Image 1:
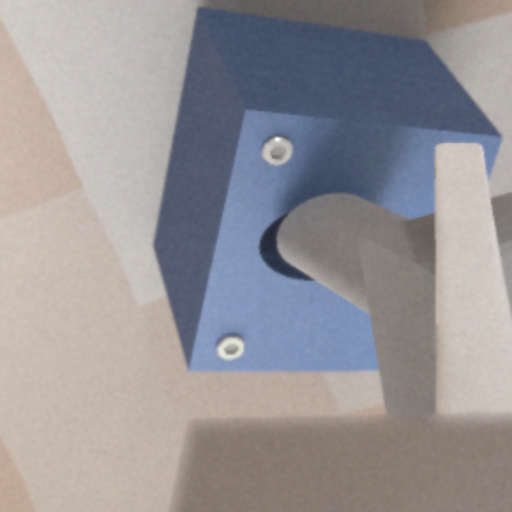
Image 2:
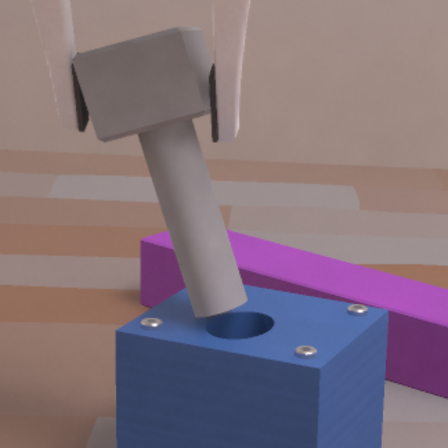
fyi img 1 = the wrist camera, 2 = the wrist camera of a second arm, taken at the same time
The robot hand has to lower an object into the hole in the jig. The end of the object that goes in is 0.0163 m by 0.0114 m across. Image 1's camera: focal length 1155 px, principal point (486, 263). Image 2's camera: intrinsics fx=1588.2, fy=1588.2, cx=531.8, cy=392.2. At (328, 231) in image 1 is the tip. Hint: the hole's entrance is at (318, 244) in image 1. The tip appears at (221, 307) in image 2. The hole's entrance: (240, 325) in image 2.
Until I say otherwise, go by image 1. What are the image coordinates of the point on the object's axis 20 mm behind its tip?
(384, 261)

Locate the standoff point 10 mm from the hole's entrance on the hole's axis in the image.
(335, 281)

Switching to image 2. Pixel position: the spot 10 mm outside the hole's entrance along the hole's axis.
(241, 281)

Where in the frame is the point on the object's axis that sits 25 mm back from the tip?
(186, 195)

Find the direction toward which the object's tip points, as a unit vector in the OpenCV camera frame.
[0.25, 0.94, 0.23]

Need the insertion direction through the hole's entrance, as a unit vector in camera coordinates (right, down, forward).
[-0.09, 0.92, 0.37]

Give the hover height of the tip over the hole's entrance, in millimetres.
3.3

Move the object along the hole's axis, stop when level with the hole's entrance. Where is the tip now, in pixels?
(221, 322)

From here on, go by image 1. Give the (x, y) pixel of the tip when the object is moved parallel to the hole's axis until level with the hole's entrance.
(322, 220)

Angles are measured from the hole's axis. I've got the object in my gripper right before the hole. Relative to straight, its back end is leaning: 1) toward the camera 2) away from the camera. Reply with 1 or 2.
1

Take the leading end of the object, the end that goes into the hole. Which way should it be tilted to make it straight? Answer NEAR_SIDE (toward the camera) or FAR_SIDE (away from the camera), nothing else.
NEAR_SIDE

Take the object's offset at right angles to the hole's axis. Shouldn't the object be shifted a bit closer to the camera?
No

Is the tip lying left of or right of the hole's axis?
Right

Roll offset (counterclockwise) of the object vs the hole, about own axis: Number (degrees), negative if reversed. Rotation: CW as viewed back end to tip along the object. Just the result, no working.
17

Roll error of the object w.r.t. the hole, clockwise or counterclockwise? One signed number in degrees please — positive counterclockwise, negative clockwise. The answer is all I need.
17

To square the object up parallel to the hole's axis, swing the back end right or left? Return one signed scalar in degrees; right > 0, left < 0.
-14
